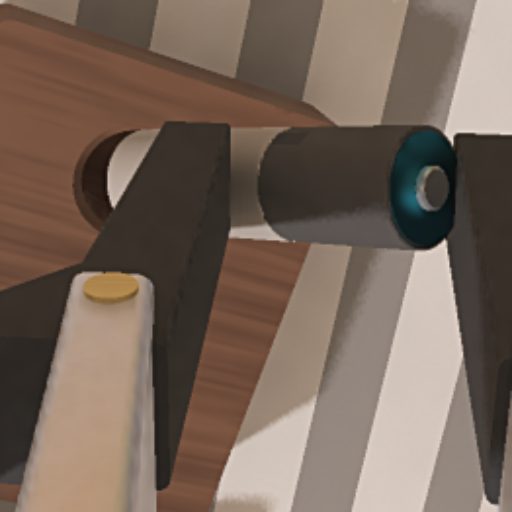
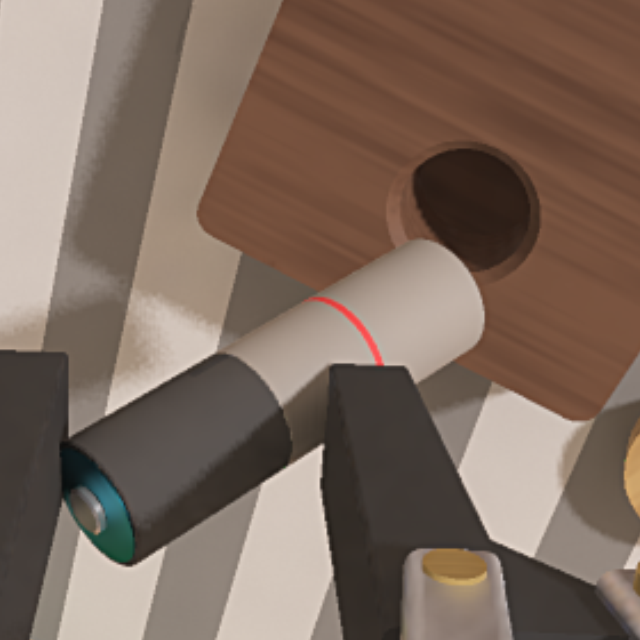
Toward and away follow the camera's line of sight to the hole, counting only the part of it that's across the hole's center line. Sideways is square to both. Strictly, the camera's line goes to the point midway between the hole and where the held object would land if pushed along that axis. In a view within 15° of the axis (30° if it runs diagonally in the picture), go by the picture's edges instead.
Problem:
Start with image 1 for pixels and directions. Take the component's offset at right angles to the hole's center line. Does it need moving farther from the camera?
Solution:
Yes.
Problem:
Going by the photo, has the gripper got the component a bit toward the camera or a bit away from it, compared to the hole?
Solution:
A bit toward the camera, 4.2 mm.
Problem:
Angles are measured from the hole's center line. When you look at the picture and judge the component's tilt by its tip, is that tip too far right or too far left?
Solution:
The tip is too far left.
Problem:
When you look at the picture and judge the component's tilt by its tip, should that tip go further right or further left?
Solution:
The tip should go further right.
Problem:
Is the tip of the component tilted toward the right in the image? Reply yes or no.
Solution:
no
